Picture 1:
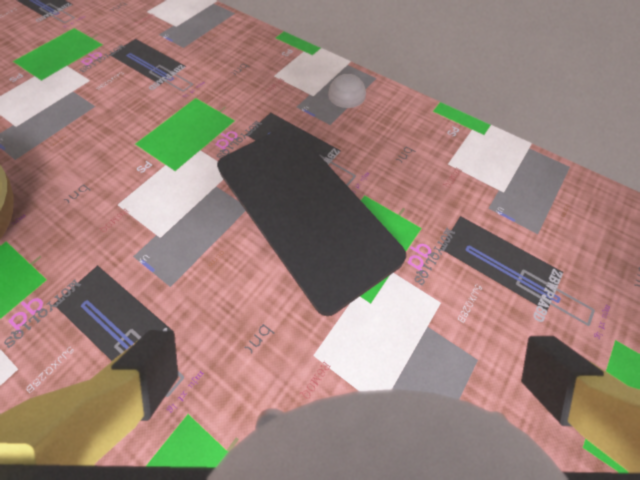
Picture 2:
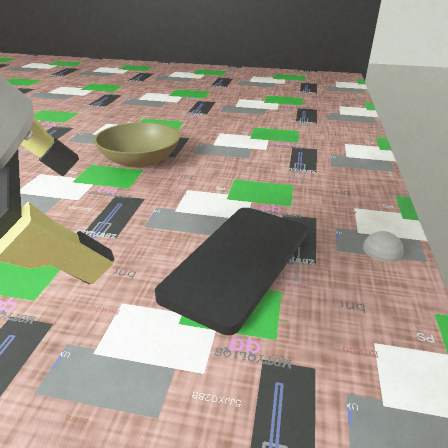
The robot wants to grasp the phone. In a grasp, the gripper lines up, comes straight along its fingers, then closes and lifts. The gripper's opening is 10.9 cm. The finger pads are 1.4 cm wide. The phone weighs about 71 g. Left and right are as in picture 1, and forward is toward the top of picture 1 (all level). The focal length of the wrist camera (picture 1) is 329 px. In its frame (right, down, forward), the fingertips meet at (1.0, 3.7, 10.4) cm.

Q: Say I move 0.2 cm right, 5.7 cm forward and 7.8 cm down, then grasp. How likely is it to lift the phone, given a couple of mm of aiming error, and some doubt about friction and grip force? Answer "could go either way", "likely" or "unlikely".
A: unlikely
